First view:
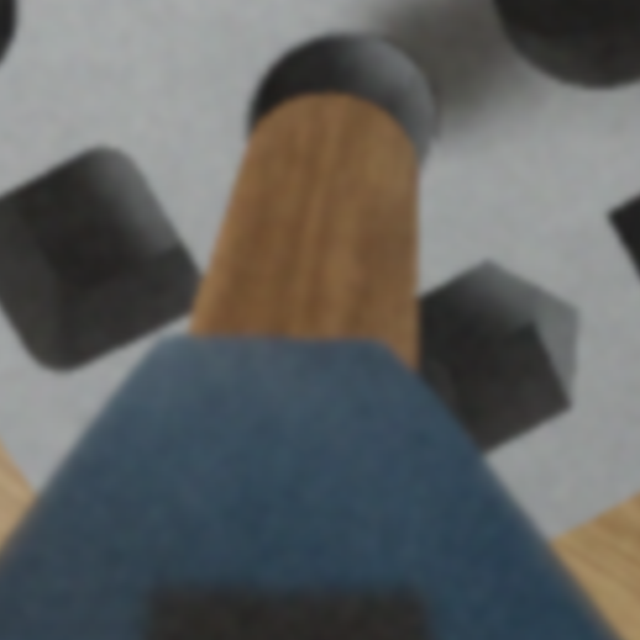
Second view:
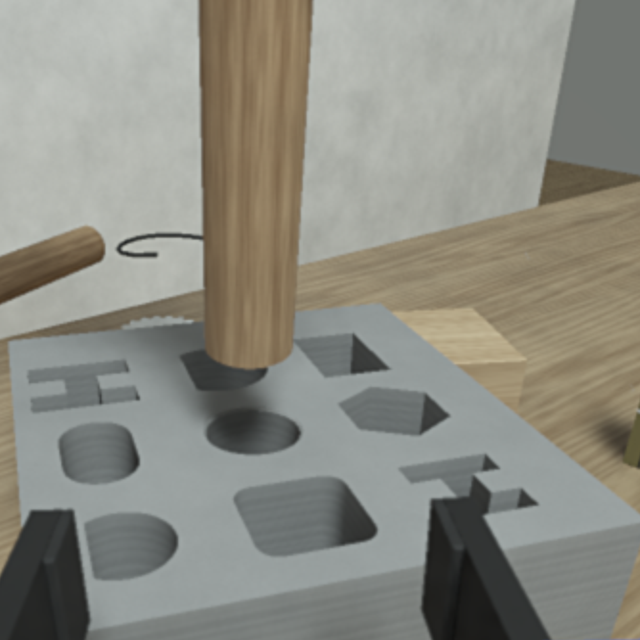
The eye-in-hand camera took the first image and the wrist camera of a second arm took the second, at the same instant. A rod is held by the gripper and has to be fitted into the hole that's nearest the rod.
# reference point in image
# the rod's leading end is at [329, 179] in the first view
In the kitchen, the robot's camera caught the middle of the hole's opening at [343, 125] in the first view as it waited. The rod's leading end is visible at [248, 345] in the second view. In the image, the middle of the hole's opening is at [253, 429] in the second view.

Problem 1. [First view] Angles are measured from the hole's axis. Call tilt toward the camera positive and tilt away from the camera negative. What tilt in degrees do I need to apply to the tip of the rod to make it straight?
-1.7°
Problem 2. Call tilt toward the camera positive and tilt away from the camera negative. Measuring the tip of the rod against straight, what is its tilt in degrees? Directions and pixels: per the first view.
+1.7°
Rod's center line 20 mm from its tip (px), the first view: [320, 233]
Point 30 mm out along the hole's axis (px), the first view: [355, 183]
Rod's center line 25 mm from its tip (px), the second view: [250, 261]
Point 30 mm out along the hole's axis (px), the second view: [252, 336]
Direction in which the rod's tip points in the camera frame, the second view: [-0.04, 0.78, 0.63]
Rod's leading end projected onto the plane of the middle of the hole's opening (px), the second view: [249, 435]
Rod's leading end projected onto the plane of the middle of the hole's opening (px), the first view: [319, 123]
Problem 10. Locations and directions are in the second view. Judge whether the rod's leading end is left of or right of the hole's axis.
Left
